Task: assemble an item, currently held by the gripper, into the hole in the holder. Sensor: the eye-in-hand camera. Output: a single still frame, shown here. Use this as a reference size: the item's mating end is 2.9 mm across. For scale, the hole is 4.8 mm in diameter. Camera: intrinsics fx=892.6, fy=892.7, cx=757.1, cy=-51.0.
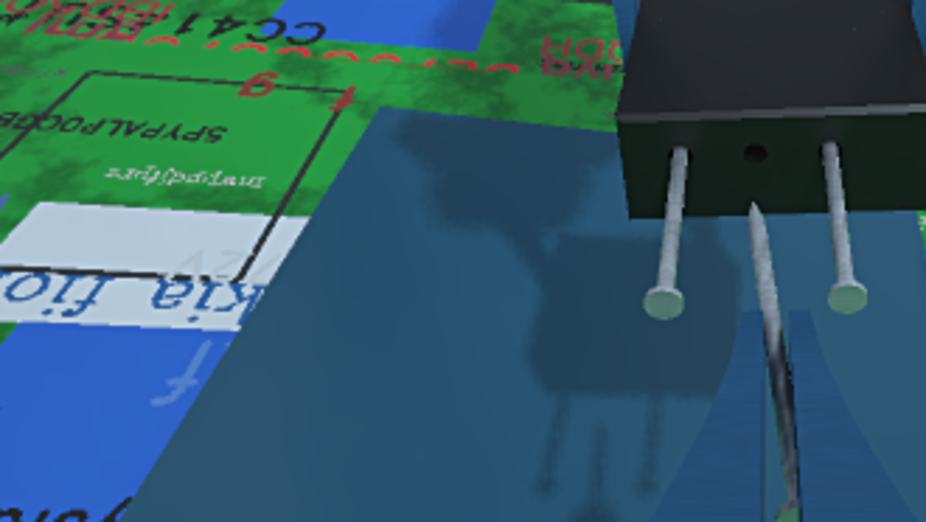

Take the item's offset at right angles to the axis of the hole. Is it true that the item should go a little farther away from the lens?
Yes
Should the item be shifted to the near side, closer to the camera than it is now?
No
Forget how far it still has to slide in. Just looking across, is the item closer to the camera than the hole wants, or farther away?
closer
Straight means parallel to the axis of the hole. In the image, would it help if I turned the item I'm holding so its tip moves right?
Yes
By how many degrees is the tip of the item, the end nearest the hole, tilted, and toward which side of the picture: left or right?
6.1° to the left
